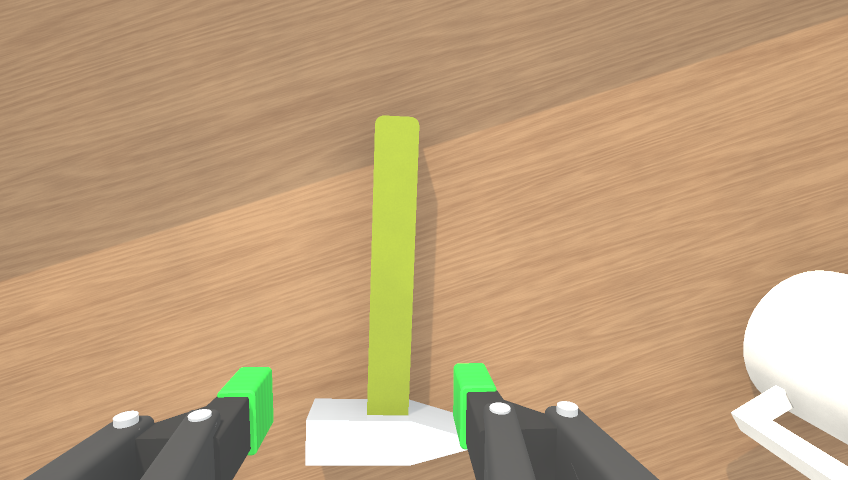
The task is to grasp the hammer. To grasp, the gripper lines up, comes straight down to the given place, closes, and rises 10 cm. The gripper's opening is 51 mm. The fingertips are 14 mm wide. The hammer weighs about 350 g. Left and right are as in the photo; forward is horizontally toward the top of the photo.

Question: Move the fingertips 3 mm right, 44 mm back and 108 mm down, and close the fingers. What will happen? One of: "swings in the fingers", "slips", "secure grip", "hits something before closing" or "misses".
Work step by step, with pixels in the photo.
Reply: Open fingertips: [339, 383] and [435, 381]
Their height above the table: 8 mm
Way in: clear.
The fingers overlap it by 10 mm from their tips.
Width at the pads: 21 mm
Once gripped, the pads press on it head-on.
Weight: about 350 g
Center of mass: [382, 415], 17 mm horizontally from the middle of where it's gripped
The pads can hold that.
Answer: secure grip
